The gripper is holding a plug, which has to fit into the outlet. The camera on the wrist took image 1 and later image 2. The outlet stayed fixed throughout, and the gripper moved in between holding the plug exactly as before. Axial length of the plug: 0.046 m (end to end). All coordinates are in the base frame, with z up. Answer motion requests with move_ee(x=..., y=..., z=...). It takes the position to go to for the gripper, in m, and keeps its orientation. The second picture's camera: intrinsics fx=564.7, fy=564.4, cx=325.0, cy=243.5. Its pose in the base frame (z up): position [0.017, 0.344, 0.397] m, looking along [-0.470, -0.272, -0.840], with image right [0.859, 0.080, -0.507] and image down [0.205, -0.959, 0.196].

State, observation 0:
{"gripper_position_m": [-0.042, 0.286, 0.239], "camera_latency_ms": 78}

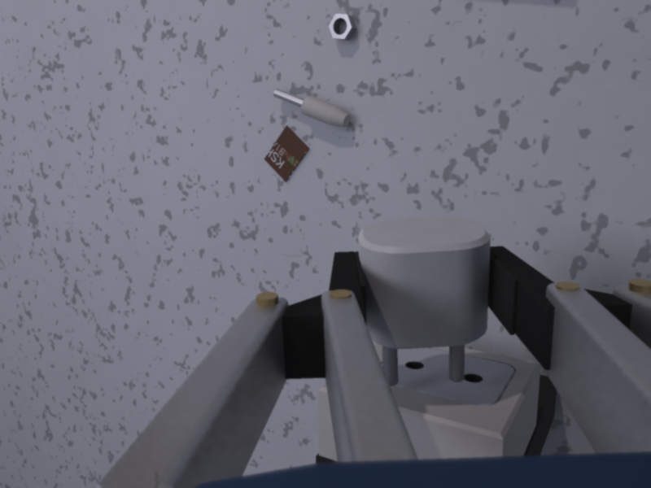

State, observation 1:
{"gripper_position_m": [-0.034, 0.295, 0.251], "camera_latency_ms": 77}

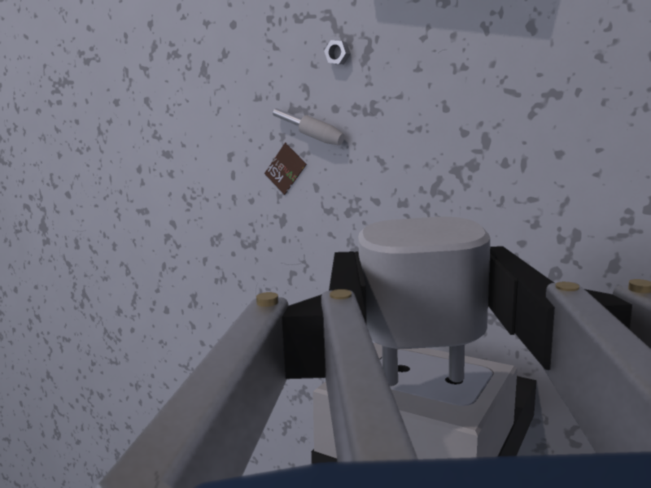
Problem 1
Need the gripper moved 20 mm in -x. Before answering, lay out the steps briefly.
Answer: Now at [-0.034, 0.295, 0.251]
Move by [-0.020, 0.000, 0.000]
x: -0.034 - 0.020 = -0.054
y: 0.295 + 0.000 = 0.295
z: 0.251 + 0.000 = 0.251
Final answer: move_ee(x=-0.054, y=0.295, z=0.251)
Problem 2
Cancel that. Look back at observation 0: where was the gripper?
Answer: [-0.042, 0.286, 0.239]
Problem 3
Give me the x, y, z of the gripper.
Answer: [-0.034, 0.295, 0.251]
